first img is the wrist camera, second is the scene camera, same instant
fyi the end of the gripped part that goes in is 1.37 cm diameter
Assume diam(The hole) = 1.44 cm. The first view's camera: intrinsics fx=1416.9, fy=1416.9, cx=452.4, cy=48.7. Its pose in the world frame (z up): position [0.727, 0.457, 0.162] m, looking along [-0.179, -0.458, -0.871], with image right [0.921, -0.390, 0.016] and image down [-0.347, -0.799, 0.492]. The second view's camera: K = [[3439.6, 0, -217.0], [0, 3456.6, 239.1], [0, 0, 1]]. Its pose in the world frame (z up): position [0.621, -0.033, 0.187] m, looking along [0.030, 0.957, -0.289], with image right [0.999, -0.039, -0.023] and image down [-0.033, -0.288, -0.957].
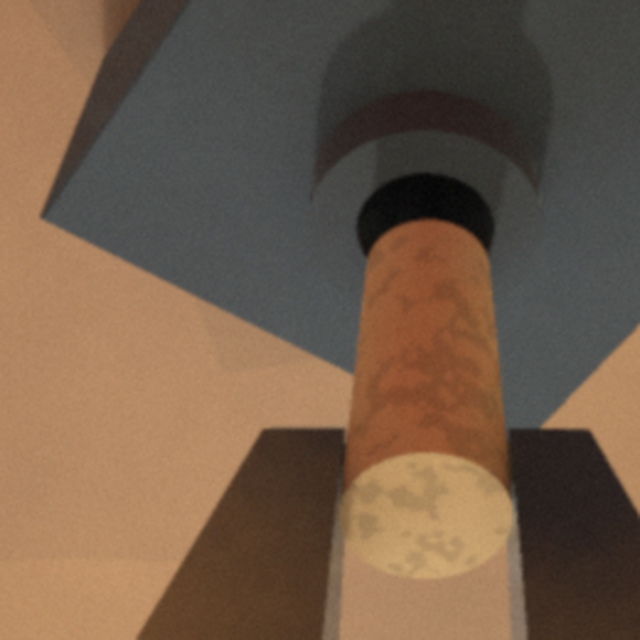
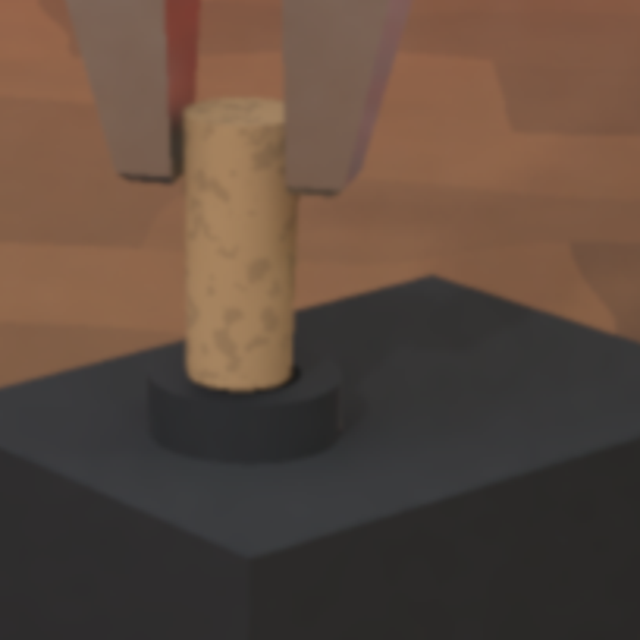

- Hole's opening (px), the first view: (425, 229)
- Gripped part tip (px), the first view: (427, 270)
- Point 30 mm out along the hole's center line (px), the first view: (424, 442)
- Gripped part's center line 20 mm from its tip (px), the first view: (426, 404)
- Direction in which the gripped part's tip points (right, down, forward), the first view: [-0.01, -0.48, 0.88]
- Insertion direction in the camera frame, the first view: [-0.02, -0.49, 0.87]
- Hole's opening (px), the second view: (244, 372)
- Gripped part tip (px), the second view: (238, 372)
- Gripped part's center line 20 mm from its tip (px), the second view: (241, 218)
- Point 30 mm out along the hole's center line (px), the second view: (248, 142)
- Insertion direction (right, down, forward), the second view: [0.02, 0.96, 0.29]
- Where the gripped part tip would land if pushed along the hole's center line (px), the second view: (238, 383)
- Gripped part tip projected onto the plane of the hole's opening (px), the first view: (427, 262)

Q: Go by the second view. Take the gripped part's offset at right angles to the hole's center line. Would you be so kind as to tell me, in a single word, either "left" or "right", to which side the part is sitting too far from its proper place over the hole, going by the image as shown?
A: left

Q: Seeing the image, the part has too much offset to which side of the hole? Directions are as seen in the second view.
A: The left

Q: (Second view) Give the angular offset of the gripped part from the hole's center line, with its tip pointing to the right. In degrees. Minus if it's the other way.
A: 0.1

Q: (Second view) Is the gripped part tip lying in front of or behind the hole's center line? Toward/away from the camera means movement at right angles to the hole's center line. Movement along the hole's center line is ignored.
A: In front

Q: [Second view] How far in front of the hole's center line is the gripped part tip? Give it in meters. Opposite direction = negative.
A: 0.0042
